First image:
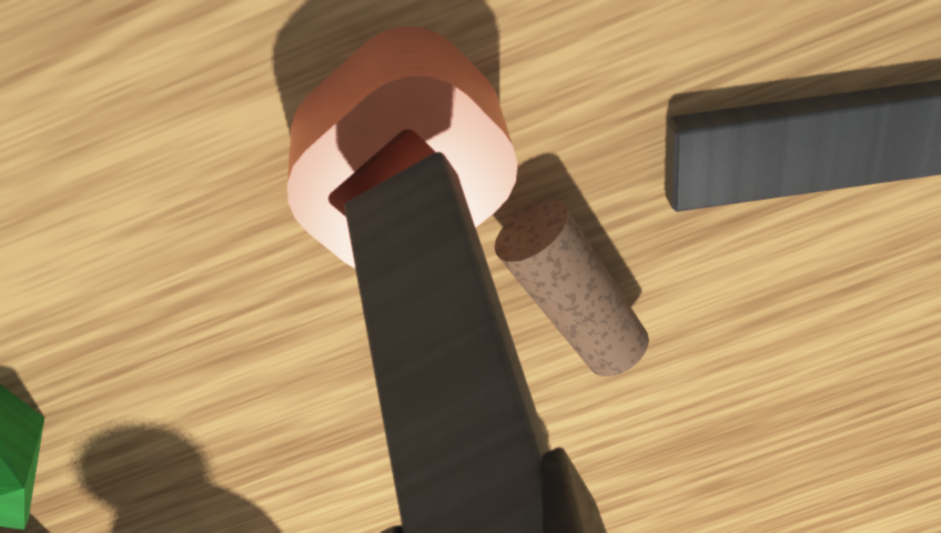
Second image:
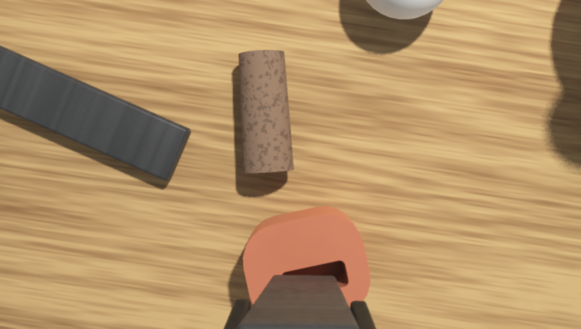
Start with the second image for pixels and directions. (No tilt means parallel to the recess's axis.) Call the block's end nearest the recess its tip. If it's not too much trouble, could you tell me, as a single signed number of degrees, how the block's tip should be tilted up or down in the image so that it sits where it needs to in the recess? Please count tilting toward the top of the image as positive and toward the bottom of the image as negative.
+8°
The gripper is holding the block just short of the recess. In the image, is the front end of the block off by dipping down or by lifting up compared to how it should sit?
down
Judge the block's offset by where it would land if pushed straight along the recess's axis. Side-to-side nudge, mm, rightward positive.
3.4 mm
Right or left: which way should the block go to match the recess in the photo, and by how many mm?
Right, 3.4 mm
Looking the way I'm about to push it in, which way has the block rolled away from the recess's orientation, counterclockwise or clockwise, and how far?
Clockwise, 13°.
